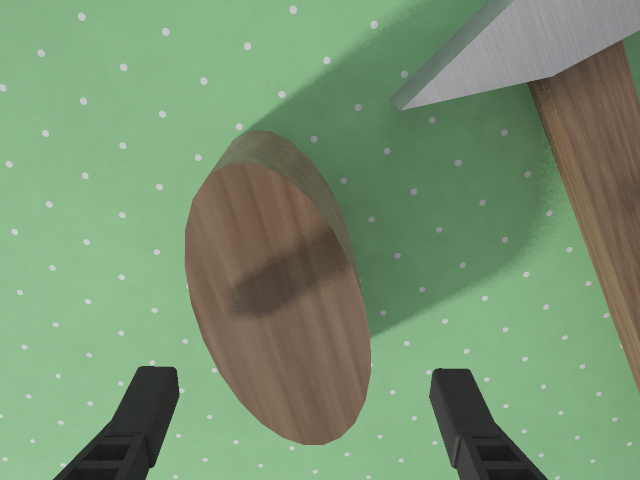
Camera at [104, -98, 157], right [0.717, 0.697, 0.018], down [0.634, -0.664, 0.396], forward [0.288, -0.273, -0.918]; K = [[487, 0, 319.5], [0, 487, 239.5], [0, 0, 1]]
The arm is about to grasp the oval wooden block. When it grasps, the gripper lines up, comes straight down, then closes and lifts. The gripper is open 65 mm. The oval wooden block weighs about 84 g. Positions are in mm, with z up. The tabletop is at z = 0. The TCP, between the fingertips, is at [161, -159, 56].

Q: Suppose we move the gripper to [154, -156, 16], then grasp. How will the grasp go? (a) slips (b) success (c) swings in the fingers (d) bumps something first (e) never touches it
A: b

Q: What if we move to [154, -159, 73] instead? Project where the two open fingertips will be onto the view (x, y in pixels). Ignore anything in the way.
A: [132, 415] and [425, 416]

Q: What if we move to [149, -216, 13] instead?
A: [84, 377] and [264, 378]

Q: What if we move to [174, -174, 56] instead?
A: [181, 438] and [419, 439]

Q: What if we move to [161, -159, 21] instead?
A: [205, 310] and [406, 312]

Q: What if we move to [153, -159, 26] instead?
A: [182, 303] and [391, 305]

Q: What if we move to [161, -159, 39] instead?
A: [192, 344] and [417, 346]

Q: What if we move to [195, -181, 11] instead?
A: [244, 385] and [418, 386]

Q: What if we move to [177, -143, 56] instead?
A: [264, 378] and [515, 379]
